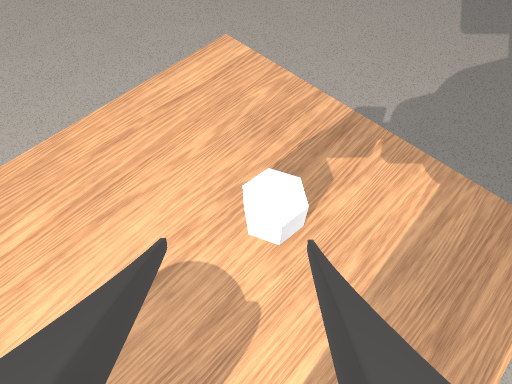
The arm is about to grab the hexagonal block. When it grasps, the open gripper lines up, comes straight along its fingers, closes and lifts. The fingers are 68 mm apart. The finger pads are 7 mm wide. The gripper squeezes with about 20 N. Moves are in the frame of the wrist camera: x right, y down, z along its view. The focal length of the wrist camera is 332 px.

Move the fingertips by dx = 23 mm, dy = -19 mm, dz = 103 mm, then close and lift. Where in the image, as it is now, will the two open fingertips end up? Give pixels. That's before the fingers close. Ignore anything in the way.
(229, 198) and (315, 199)

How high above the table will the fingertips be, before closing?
13 mm

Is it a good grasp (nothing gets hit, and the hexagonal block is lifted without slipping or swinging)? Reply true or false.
true

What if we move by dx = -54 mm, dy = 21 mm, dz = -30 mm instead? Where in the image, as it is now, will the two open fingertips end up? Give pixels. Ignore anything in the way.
(8, 309) and (180, 311)

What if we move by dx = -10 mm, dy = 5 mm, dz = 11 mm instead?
(153, 249) and (285, 251)

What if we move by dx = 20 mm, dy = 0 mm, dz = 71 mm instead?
(223, 227) and (320, 228)

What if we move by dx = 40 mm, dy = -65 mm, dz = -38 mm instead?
(247, 82) and (432, 83)
